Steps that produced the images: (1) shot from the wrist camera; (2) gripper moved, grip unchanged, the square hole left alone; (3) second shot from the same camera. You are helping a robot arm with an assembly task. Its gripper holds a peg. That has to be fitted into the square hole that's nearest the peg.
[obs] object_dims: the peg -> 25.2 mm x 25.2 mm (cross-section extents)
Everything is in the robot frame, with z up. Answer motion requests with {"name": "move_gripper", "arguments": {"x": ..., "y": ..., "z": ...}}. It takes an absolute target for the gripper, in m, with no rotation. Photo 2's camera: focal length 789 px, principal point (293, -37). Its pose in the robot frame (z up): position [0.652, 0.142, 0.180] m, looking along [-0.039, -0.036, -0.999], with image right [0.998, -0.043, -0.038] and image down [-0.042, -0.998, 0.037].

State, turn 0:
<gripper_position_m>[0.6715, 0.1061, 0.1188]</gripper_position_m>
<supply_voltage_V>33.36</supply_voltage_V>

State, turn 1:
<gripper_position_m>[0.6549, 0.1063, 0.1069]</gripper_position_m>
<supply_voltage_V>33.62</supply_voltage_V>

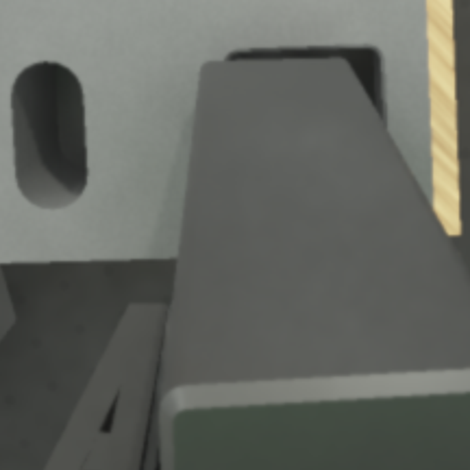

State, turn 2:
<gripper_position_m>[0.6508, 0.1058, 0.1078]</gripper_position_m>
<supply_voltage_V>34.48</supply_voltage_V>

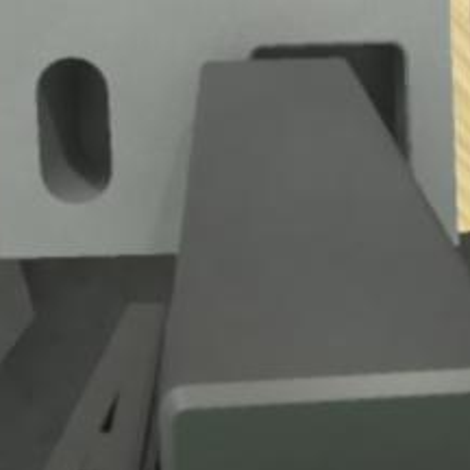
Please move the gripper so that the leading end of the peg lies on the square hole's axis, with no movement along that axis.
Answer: {"name": "move_gripper", "arguments": {"x": 0.6601, "y": 0.1059, "z": 0.1078}}
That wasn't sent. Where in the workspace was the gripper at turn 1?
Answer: [0.6549, 0.1063, 0.1069]
